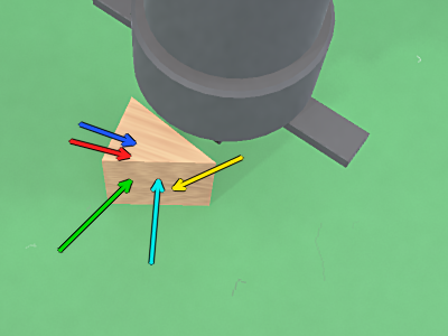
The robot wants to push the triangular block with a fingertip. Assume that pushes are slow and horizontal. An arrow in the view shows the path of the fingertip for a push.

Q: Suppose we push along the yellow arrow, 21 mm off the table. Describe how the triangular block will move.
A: It slides, and turns clockwise by about 55° (seen from above).
